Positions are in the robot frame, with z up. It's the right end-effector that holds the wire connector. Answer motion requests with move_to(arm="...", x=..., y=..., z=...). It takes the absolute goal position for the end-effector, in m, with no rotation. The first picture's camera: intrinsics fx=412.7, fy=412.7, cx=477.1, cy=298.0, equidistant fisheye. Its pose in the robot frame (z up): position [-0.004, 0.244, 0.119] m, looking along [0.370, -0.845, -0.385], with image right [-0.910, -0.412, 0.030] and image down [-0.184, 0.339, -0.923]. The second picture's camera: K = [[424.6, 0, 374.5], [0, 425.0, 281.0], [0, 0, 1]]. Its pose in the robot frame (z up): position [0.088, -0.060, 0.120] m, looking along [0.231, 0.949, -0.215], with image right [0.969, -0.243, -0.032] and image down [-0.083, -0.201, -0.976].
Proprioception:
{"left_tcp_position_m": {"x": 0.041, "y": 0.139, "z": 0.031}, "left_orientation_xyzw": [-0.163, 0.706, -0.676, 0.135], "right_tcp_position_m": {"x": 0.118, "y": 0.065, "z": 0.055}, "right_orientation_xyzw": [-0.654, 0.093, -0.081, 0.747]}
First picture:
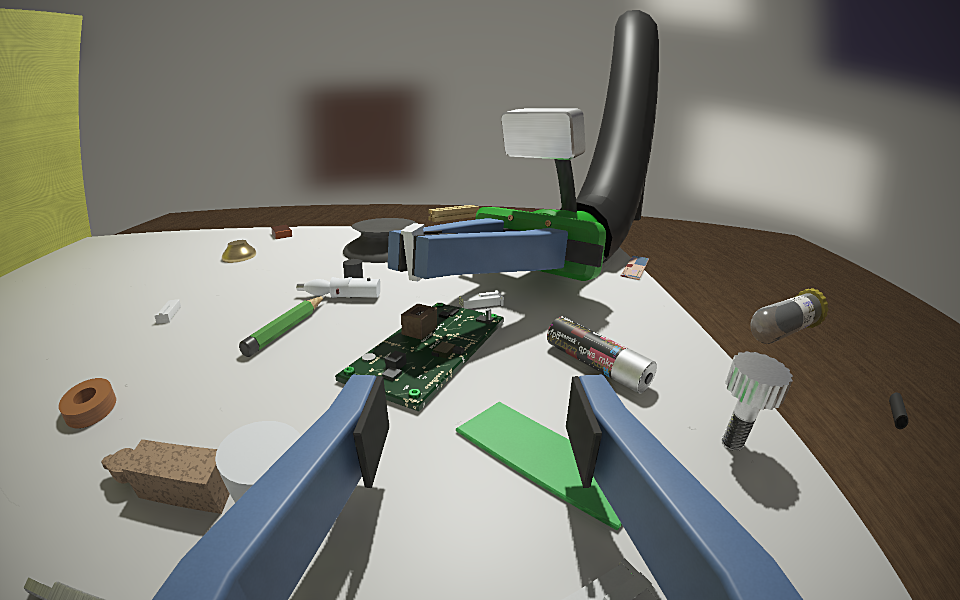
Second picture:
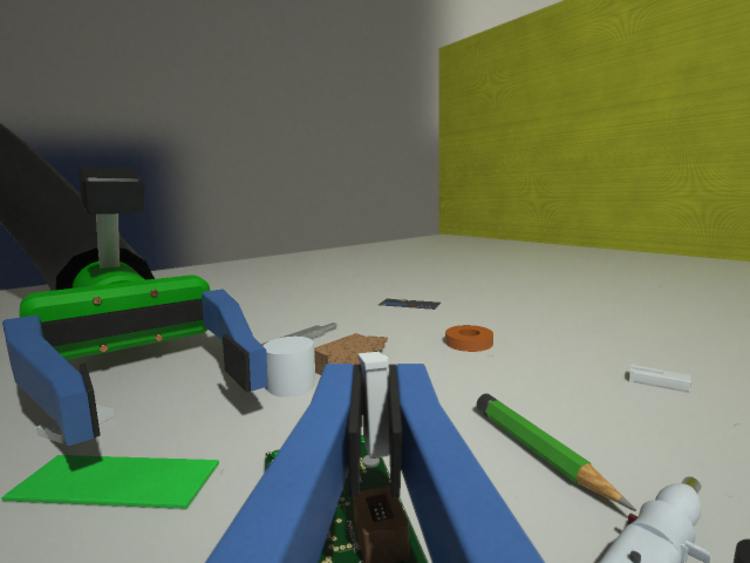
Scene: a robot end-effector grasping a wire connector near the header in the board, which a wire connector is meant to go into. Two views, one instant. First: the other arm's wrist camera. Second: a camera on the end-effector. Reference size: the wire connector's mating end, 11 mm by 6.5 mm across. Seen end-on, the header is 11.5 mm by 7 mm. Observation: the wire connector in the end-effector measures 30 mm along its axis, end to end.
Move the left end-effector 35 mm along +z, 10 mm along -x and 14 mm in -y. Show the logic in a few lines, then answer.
Now at {"x": 0.041, "y": 0.139, "z": 0.031}
Move by {"x": -0.010, "y": -0.014, "z": 0.035}
x: 0.041 - 0.010 = 0.031
y: 0.139 - 0.014 = 0.125
z: 0.031 + 0.035 = 0.066
Answer: move_to(arm="left", x=0.031, y=0.125, z=0.066)

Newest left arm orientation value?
[-0.163, 0.706, -0.676, 0.135]
